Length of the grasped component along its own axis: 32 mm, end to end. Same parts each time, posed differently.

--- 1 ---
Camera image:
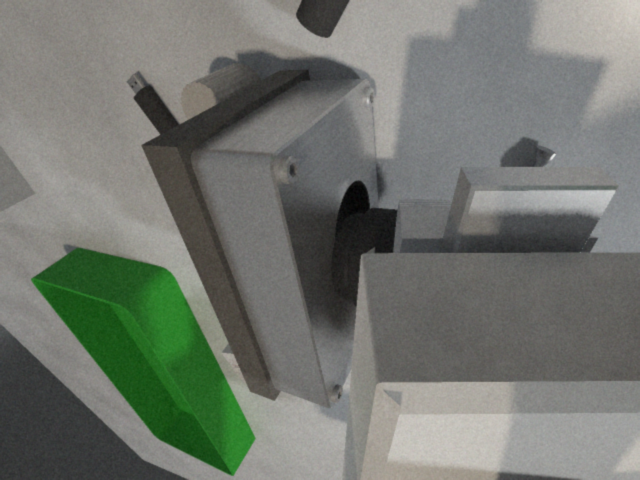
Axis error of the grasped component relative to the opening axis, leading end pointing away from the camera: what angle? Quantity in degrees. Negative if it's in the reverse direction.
+1

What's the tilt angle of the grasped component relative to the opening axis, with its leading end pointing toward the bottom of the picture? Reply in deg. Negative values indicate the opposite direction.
+2

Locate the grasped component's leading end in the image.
[349, 256]

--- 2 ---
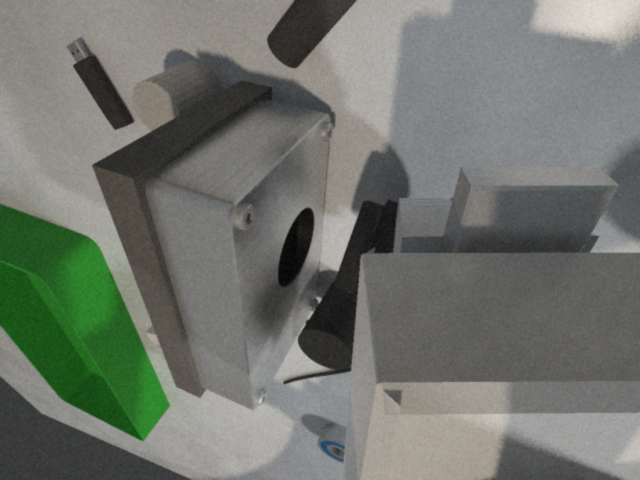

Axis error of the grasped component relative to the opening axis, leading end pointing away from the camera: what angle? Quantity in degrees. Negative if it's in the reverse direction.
-12

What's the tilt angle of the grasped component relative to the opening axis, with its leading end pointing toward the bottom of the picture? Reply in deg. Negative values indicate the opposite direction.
-1

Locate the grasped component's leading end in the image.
[348, 242]

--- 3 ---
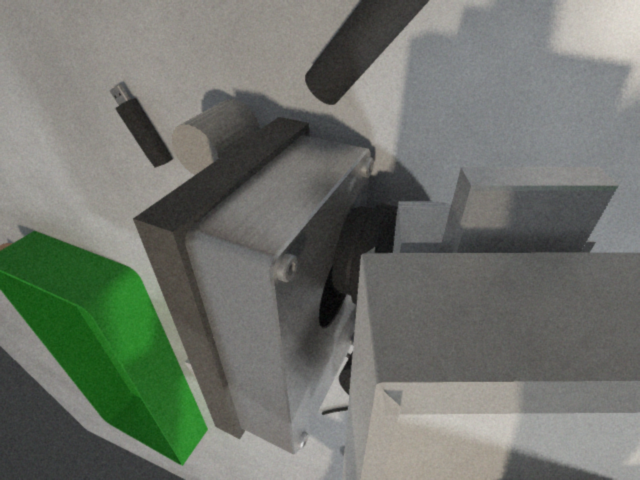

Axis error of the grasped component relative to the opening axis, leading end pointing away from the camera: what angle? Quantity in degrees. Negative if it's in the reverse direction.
-1

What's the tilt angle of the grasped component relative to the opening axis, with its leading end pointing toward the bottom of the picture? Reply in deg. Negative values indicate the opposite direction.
+2

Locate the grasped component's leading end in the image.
[348, 248]

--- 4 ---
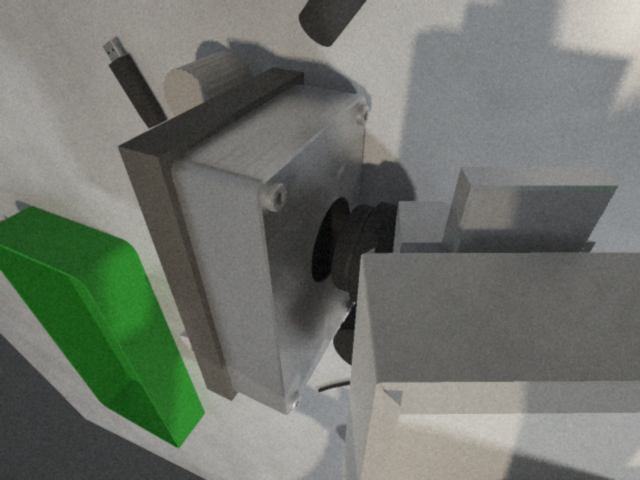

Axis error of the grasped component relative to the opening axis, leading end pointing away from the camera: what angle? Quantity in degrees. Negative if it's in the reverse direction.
0

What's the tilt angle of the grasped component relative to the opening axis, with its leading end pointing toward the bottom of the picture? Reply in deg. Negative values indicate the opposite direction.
0

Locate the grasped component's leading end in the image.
[349, 246]

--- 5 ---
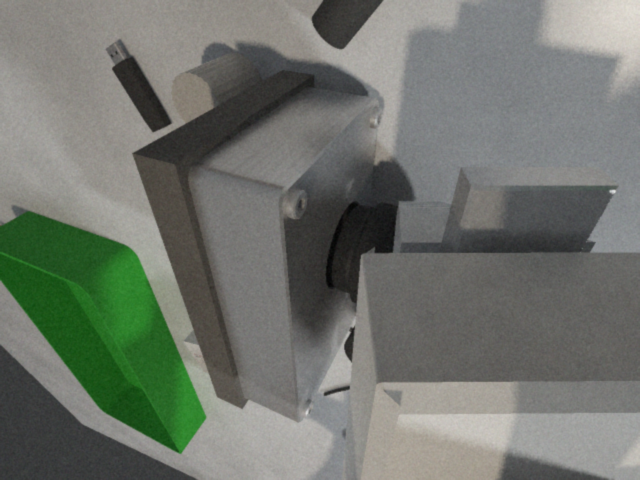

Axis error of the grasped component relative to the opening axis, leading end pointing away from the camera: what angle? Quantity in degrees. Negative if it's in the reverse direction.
0

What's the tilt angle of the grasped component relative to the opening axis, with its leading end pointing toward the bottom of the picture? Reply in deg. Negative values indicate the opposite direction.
0

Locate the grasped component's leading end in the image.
[348, 246]

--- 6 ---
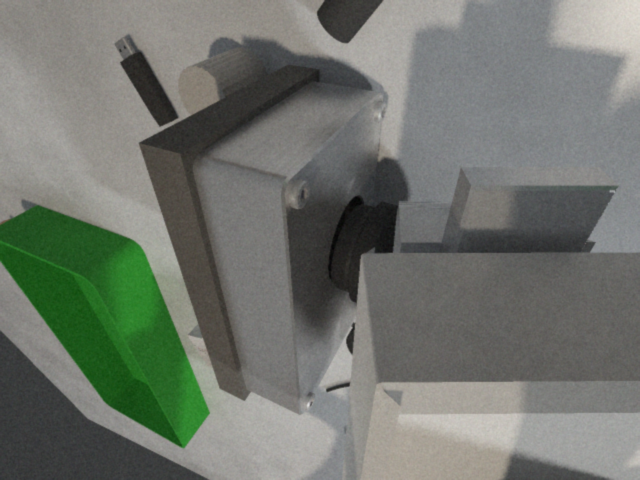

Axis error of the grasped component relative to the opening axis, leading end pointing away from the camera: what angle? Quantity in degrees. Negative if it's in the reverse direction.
0

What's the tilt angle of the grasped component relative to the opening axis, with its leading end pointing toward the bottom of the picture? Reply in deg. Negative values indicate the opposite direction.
0

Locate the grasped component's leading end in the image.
[349, 245]

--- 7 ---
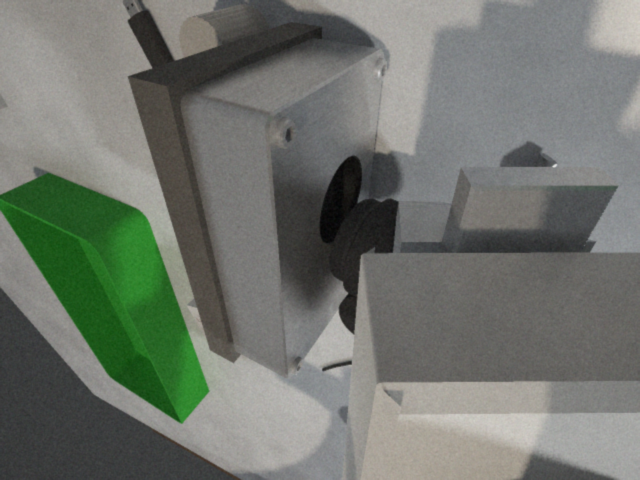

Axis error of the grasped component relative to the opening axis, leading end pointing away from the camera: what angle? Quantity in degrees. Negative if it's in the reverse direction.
+3

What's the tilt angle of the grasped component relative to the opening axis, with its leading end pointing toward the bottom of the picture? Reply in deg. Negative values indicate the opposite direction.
-5

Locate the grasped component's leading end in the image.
[352, 237]
